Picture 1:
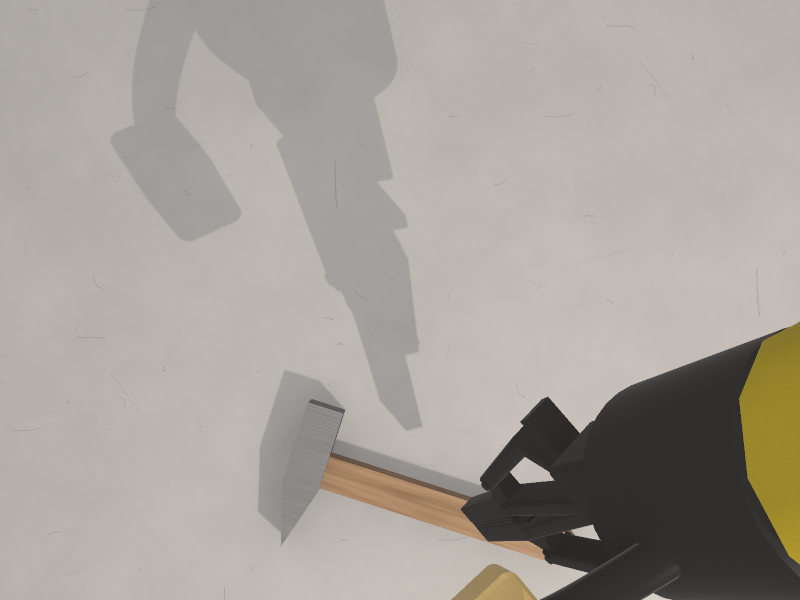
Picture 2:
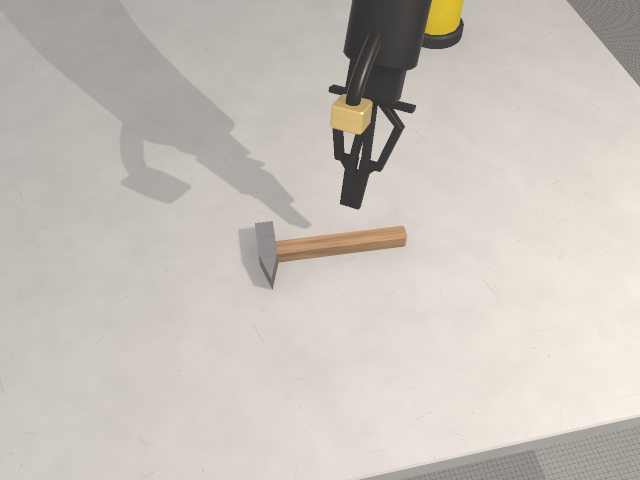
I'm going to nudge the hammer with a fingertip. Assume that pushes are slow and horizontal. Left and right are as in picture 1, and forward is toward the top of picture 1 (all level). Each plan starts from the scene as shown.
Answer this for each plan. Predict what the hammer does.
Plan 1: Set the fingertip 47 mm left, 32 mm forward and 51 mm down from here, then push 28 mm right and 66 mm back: It slides, and turns clockwise by about 25° (seen from above).
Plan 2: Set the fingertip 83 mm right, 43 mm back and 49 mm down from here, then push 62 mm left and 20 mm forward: It slides along with almost no turn.
